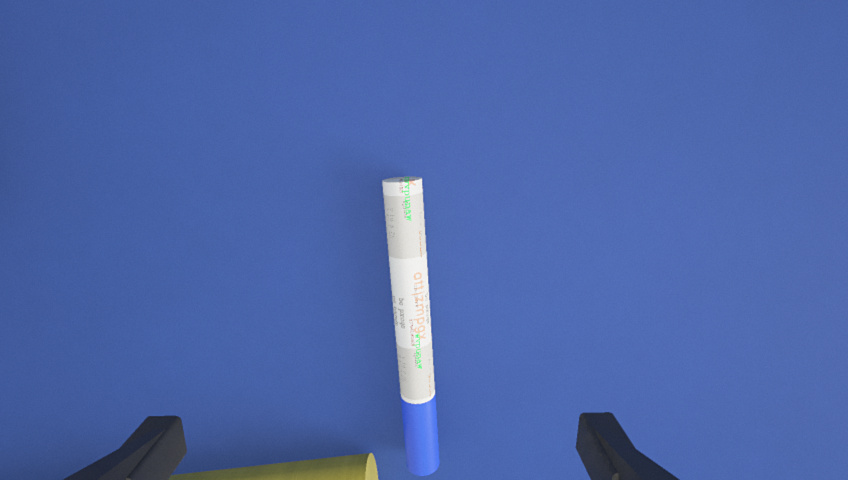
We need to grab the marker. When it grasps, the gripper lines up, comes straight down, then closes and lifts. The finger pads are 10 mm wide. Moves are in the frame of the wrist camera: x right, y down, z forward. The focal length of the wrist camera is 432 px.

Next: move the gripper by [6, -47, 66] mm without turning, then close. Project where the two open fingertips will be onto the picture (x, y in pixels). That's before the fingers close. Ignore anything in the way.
[284, 256] and [537, 255]

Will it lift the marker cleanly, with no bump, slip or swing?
Yes
